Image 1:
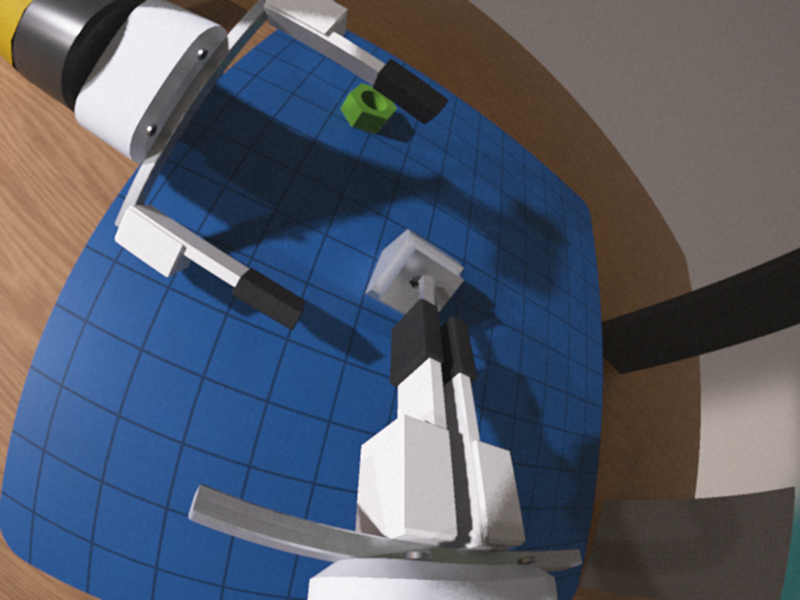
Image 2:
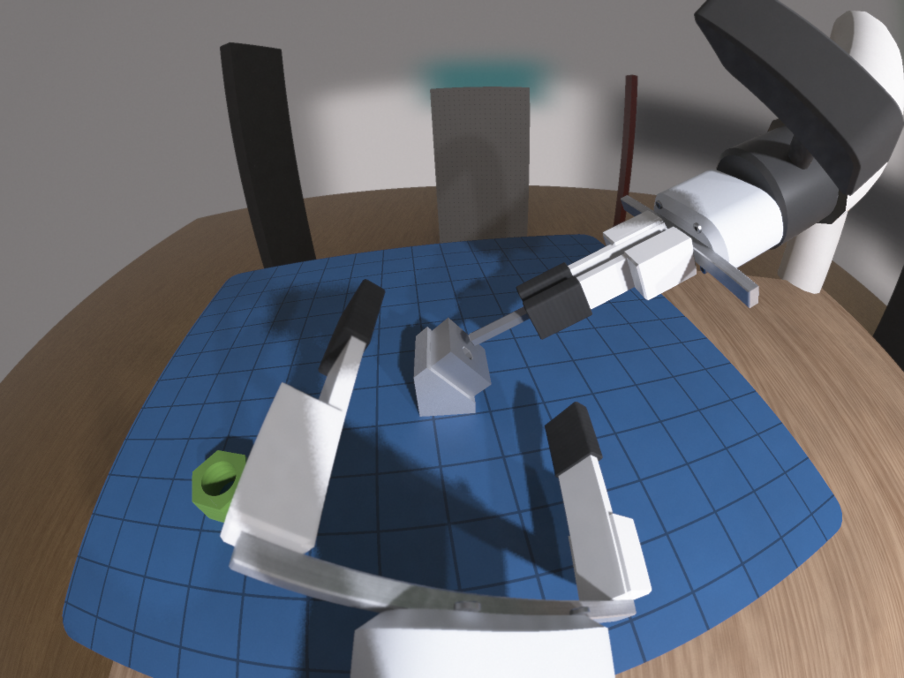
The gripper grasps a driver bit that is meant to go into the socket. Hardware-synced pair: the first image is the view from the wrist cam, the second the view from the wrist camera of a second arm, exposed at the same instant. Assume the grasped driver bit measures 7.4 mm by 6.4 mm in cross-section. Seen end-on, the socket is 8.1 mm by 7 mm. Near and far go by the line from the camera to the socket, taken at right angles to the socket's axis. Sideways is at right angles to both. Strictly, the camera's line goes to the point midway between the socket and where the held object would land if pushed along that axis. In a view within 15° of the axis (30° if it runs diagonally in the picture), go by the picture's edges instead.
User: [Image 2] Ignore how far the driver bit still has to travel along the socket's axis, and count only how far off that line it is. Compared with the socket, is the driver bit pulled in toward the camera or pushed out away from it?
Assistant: Pulled in

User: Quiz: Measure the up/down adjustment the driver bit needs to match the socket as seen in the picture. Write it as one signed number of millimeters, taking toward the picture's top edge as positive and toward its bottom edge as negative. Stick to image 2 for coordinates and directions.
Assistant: -4.1 mm

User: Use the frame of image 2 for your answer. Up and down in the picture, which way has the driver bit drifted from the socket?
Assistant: Up
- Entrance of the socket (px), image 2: (467, 353)
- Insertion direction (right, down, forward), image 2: [-0.73, 0.57, 0.38]
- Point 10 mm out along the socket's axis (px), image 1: (421, 291)
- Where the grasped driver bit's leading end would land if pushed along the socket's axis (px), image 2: (461, 347)
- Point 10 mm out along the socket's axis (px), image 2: (482, 342)

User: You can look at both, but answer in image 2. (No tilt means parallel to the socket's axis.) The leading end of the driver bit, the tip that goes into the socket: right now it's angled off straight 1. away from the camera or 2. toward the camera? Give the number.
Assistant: 2
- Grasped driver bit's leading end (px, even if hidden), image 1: (426, 280)
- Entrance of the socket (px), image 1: (417, 282)
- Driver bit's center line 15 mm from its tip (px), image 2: (498, 326)
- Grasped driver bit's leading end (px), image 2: (471, 340)
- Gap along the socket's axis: 6.7 mm
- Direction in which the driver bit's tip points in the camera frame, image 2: [-0.86, 0.44, 0.26]
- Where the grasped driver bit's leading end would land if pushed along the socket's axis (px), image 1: (423, 275)

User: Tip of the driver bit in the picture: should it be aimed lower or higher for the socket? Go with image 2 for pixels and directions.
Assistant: lower

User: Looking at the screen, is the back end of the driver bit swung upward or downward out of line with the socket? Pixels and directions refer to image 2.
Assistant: downward
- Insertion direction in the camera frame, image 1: [-0.12, -0.44, 0.89]
